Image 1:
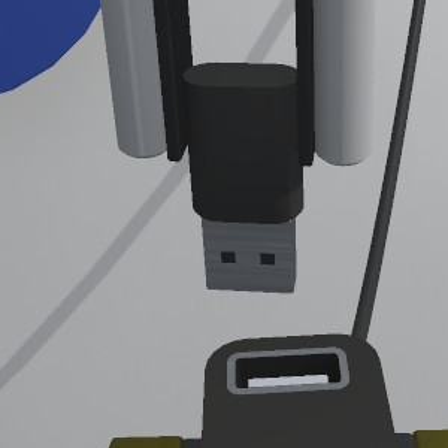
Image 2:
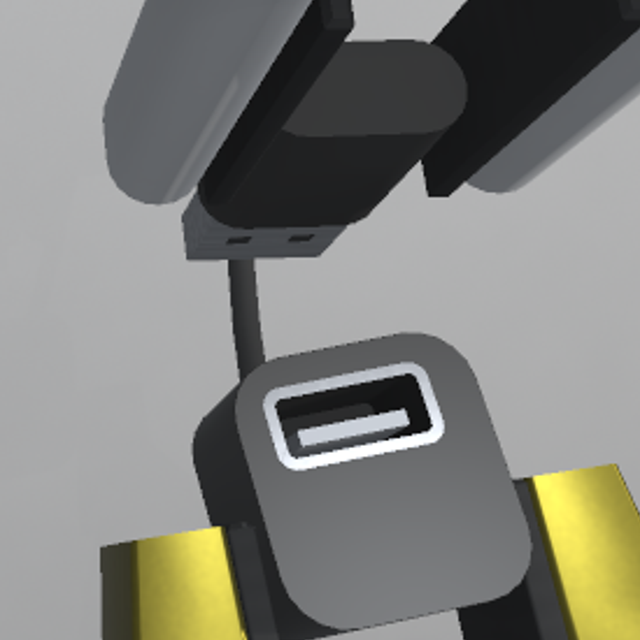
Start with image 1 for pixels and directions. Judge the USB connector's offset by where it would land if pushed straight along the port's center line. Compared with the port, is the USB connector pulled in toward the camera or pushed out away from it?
Pushed out

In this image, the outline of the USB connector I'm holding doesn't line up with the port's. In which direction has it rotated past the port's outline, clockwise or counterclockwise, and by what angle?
Clockwise, 9.3°.

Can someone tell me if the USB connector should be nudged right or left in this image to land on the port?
It should be nudged right.
